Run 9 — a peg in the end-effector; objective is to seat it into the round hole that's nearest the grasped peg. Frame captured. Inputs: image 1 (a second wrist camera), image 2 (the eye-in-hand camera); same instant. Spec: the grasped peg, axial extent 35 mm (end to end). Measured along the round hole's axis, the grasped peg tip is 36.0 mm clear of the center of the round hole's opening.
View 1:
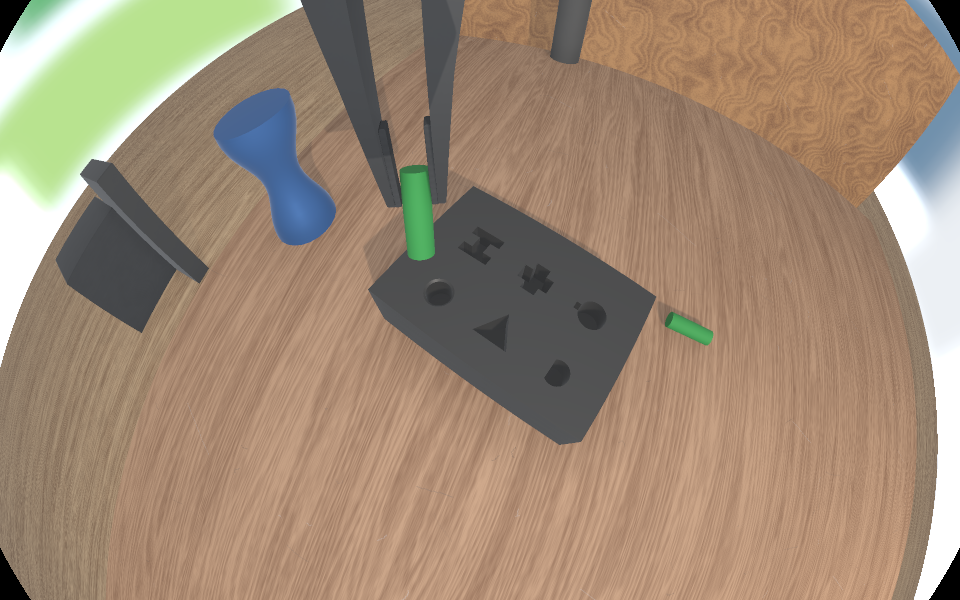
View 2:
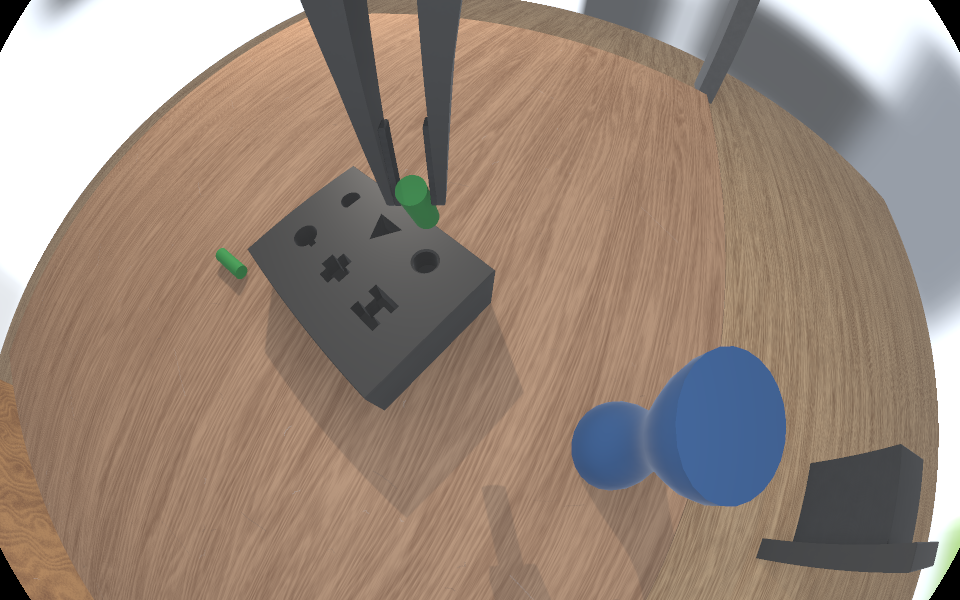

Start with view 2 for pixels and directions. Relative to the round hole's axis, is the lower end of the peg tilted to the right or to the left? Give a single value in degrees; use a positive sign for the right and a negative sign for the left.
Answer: 7
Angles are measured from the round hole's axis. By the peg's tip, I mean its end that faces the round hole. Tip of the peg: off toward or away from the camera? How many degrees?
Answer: Away, 24°
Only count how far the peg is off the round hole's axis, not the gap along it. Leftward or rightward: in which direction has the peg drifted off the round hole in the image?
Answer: Rightward
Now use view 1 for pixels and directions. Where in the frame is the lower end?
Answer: (421, 253)
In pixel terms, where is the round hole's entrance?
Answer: (438, 292)
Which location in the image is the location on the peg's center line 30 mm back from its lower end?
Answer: (415, 183)
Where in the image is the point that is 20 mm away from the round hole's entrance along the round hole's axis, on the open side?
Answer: (435, 271)
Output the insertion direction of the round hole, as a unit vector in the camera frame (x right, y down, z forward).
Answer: [-0.03, 0.44, 0.90]
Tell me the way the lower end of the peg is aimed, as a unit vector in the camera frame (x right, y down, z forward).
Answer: [-0.02, 0.78, 0.63]
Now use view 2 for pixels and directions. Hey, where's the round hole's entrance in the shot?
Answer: (425, 261)
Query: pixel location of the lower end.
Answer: (426, 216)
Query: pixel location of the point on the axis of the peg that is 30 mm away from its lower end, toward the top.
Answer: (413, 195)
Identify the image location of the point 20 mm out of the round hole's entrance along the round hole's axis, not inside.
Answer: (420, 238)
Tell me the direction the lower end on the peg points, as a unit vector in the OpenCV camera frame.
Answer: [0.00, 0.02, 1.00]
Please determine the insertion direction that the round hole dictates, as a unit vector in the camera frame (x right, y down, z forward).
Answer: [-0.03, 0.44, 0.90]
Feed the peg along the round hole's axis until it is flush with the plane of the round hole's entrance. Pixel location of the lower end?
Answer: (433, 260)
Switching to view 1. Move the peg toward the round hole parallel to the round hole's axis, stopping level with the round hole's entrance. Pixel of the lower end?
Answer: (429, 293)
